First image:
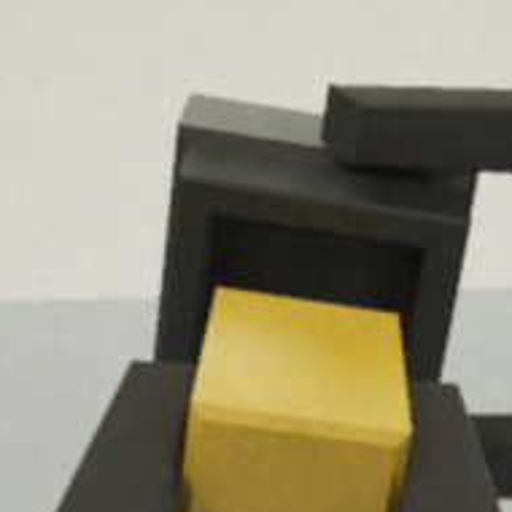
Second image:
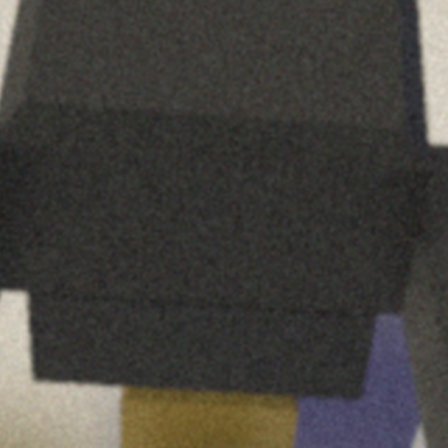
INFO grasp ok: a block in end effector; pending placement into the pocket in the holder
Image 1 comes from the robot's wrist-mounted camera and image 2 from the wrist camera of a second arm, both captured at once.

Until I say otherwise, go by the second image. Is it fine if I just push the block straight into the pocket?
Yes. It's lined up and straight, so slide it straight in.
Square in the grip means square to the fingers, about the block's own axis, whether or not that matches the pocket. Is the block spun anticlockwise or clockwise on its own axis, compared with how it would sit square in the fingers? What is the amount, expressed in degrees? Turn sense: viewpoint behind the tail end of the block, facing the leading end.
Clockwise, 4°
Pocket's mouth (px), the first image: (305, 337)
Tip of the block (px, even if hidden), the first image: (295, 381)
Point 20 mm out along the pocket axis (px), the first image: (301, 421)
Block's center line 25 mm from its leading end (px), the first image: (287, 505)
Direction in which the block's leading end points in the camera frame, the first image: [-0.02, -0.46, 0.89]
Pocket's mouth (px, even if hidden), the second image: (205, 272)
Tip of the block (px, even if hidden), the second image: (214, 330)
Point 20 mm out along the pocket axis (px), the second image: (196, 409)
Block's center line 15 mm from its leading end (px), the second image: (207, 427)
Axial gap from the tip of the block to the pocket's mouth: 9 mm
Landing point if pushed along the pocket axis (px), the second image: (218, 268)
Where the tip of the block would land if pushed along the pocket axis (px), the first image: (297, 348)
